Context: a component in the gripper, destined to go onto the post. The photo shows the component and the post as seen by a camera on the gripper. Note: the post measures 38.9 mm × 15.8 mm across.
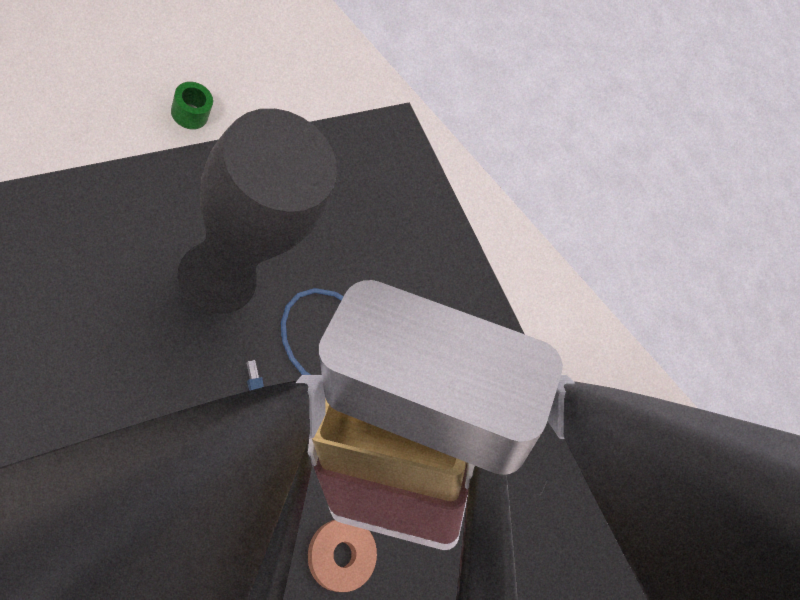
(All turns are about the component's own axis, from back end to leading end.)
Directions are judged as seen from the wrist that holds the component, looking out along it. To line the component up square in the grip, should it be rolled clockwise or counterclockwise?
Counterclockwise
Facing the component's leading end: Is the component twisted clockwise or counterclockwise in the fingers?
Counterclockwise
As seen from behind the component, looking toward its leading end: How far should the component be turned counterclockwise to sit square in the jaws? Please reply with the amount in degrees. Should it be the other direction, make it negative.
21
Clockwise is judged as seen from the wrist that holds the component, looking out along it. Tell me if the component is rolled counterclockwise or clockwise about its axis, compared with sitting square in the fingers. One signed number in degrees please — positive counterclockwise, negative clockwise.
-21
